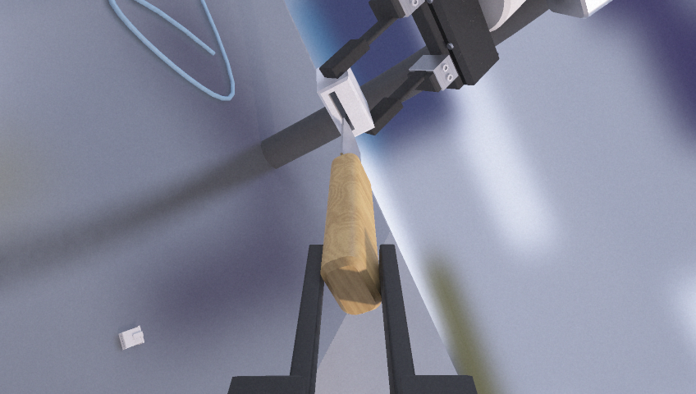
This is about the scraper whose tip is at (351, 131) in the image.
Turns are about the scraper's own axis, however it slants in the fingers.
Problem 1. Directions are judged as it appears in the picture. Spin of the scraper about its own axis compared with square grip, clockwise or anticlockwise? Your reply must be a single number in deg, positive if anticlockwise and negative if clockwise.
23

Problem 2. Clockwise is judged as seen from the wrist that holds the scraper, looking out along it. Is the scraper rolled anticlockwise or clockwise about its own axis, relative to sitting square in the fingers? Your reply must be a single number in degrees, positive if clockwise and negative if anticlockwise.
-23
